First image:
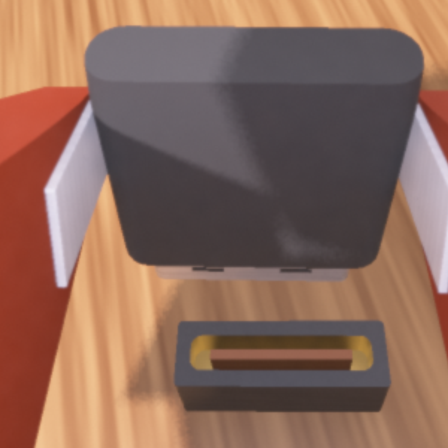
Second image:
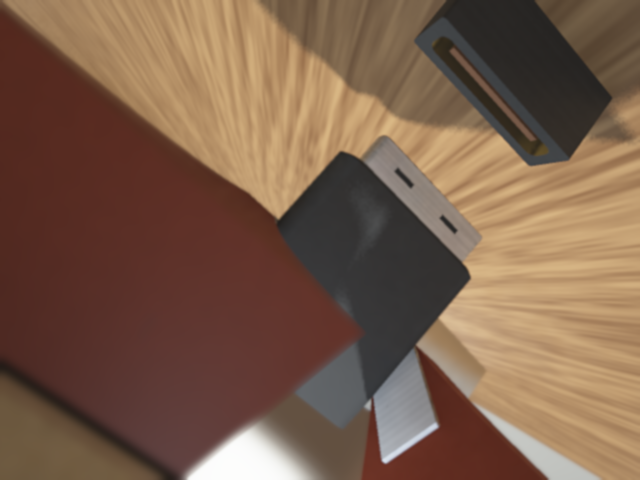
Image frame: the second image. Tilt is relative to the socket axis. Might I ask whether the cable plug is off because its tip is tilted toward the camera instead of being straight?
Yes
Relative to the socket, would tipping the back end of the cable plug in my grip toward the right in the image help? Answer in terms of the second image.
Yes
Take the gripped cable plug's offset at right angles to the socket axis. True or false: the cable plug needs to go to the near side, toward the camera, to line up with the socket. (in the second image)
True
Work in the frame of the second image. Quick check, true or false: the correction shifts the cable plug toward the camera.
True
